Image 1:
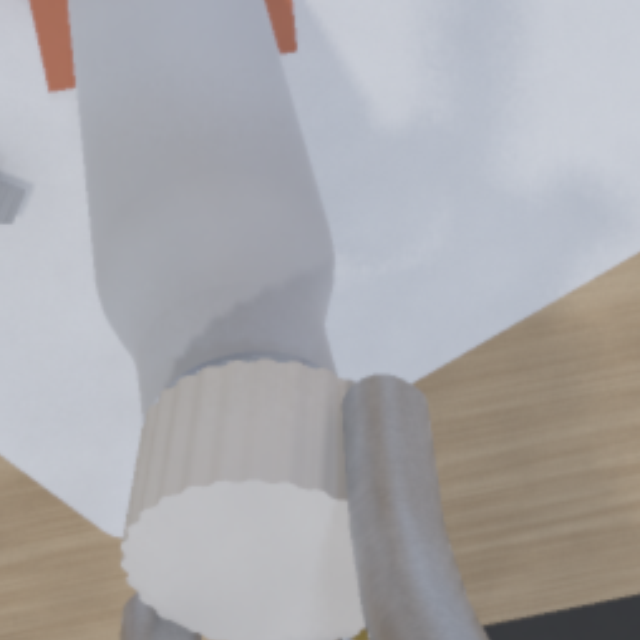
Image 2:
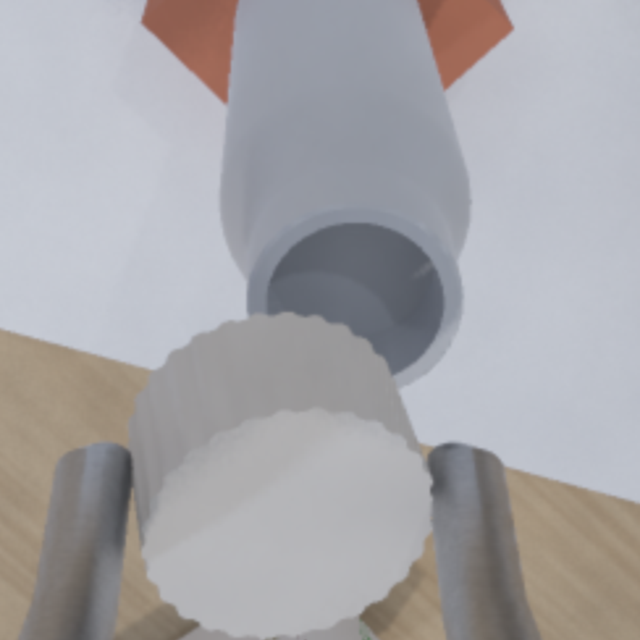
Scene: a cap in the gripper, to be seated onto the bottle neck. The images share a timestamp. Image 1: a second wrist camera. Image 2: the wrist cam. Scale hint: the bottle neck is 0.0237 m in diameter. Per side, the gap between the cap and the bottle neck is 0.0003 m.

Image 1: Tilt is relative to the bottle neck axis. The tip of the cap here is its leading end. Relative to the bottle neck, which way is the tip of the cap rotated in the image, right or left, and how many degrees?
Right, 14 degrees
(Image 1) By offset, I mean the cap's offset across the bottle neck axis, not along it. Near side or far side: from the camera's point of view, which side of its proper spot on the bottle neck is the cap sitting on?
Near side
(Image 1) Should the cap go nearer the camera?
No
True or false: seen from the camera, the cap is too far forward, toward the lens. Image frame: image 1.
True
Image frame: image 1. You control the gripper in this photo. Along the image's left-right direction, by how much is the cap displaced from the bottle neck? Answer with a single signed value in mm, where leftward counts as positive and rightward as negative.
-2 mm
